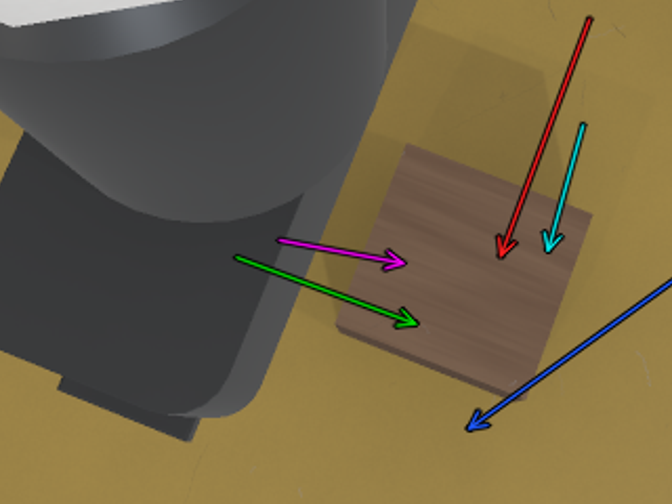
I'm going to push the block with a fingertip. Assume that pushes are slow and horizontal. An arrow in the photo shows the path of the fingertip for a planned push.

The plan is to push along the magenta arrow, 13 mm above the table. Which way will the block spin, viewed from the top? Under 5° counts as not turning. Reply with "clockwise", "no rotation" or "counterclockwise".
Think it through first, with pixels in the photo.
The push goes from (279, 240) to (403, 263).
In the photo, it goes mostly right.
The center of mass is at (462, 275).
The push's line passes through the center of mass.
Pushing right, through the center of mass, slides it with almost no turn.
Answer: no rotation
